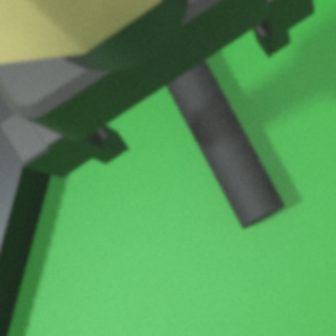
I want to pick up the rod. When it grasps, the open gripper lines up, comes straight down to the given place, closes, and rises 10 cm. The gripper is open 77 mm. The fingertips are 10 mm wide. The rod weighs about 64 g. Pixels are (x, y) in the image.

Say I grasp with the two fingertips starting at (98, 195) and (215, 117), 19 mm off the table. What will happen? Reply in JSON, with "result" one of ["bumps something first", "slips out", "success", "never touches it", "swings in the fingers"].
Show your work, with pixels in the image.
Way in: a finger hits the rod at (208, 107).
Answer: {"result": "bumps something first"}
